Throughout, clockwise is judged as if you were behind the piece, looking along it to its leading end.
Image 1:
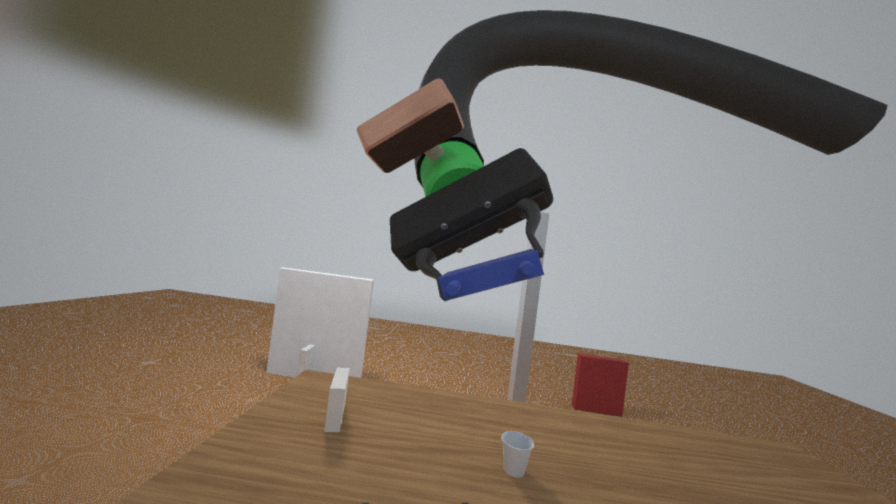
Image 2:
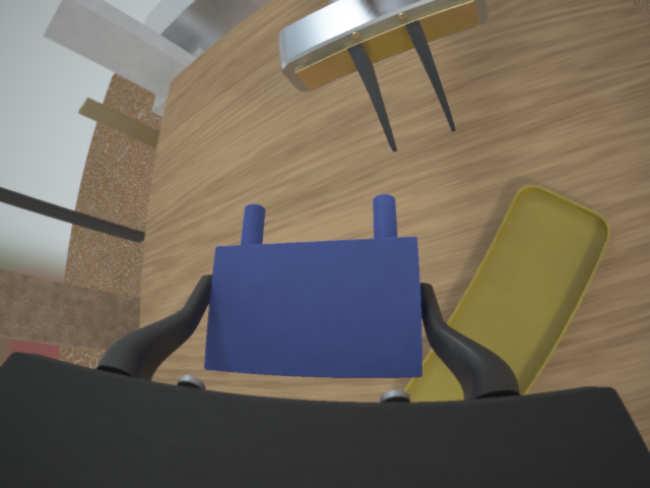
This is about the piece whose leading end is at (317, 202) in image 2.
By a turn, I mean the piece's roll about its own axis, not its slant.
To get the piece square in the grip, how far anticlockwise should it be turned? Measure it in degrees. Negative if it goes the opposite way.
-10
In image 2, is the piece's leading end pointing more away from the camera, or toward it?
Away
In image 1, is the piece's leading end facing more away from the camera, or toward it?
Toward
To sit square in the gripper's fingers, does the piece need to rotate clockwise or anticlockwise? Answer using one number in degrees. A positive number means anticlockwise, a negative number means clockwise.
-10
